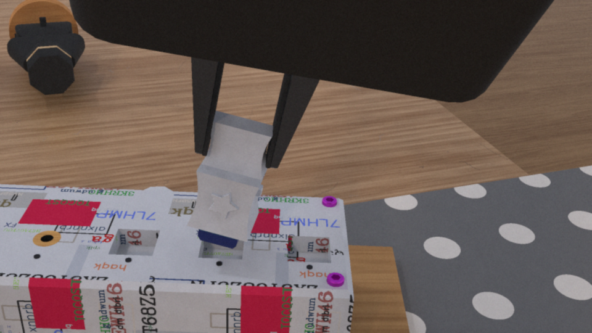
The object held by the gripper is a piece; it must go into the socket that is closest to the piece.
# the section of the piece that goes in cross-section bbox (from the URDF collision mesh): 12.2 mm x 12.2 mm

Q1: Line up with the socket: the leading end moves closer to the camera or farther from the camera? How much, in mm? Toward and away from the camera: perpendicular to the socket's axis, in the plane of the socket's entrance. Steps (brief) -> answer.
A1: Leading end at [220, 236], socket at [222, 245]
Gap along the axis ≈ 7.5 mm
Pushed straight in, it lands at [220, 255]
Its miss has a component of 9.8 px closer to the camera
Scale that way ≈ 1.88 px/mm
Offset = 9.8 / 1.88 = 5.2 mm
Answer: farther, 5.2 mm

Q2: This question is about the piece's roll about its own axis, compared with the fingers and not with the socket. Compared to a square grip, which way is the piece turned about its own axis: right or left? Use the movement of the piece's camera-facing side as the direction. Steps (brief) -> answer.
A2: Across its leading end, its midline runs from [204, 231] to [236, 240]
Square in the fingers, that would run from [204, 233] to [236, 239]
So it's rolled about 9° left
Answer: left

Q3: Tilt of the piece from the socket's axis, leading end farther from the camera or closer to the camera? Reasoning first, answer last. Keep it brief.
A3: If it were straight, the piece would be seen about 54° from end-on
It's seen about 57° from end-on
Its upper end leans 57 - 54 = 3° farther from the camera, so its leading end points closer to the camera
Answer: closer

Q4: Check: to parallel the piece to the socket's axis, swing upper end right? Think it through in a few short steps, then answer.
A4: Leading end at [220, 236]
30 mm back along its center line: [237, 151]
If it were straight, that would be at [219, 152]
The difference has a component of 18.0 px right
At about 3.44 px/mm, that's 18.0 / 3.44 = 5.2 mm
Its upper end leans asin(5.2 / 30) = 10° that way, so its leading end points left
Answer: no

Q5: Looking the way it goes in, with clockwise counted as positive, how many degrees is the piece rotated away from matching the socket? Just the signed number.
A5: +9

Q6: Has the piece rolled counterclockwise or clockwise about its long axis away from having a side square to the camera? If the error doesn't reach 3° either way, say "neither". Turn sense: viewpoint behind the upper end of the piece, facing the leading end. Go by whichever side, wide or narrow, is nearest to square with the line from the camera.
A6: clockwise

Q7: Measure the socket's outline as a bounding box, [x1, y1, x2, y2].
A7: [198, 232, 244, 259]

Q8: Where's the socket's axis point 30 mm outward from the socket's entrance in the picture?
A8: [221, 165]

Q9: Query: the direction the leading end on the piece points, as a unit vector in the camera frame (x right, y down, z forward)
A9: [-0.22, 0.87, 0.43]

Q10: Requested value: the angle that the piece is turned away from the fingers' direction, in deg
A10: 0°
